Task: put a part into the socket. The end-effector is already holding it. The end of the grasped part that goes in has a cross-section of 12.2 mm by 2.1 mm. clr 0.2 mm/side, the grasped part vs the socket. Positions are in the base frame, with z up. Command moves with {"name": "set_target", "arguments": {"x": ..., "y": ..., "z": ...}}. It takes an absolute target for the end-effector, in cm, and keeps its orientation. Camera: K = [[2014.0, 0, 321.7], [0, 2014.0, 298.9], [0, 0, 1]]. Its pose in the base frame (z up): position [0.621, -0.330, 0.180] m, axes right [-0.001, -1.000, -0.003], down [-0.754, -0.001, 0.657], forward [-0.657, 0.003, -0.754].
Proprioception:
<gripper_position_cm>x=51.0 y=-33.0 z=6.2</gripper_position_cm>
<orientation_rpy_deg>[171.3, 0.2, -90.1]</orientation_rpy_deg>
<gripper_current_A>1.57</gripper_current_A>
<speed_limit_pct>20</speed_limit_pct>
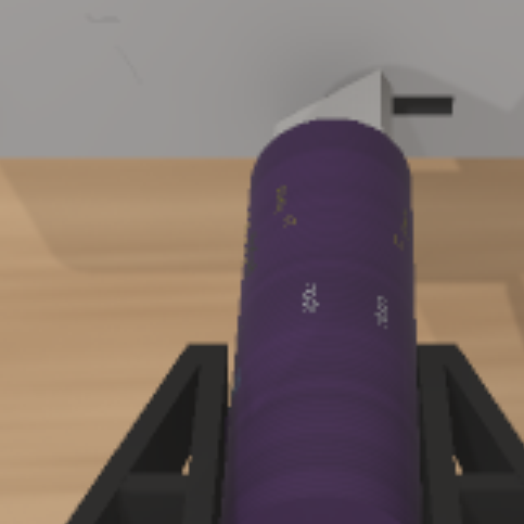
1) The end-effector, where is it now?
x=51.0 y=-33.0 z=6.2
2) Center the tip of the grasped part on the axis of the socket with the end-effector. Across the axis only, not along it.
{"name": "set_target", "arguments": {"x": 51.0, "y": -33.6, "z": 6.2}}
